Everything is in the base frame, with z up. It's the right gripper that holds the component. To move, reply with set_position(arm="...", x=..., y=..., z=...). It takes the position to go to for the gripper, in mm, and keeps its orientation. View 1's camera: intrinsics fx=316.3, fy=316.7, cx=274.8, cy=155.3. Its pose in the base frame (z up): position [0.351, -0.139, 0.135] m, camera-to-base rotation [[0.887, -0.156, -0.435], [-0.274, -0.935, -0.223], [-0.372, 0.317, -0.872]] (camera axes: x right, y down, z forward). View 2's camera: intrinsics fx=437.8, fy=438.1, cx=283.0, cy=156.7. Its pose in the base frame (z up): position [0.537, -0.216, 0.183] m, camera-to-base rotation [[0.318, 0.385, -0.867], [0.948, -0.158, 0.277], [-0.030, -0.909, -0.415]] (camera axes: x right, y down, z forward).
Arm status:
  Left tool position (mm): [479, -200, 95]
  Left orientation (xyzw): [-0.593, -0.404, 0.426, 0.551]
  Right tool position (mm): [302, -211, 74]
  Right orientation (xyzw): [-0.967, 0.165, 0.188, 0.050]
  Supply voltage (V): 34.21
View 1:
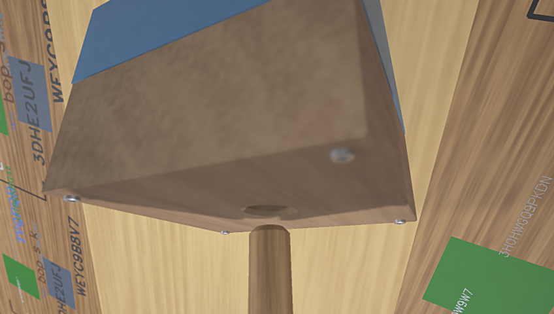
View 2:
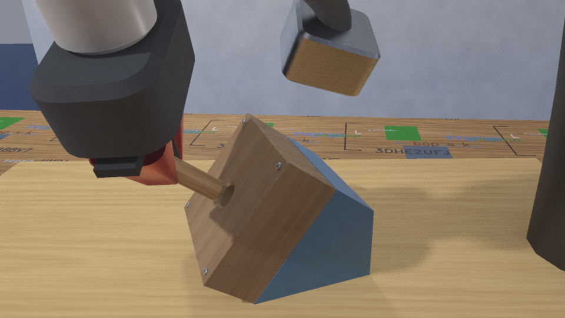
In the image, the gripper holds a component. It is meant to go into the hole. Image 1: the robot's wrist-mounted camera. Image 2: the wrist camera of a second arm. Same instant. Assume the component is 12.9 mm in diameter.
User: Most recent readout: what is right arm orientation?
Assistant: [-0.967, 0.165, 0.188, 0.050]
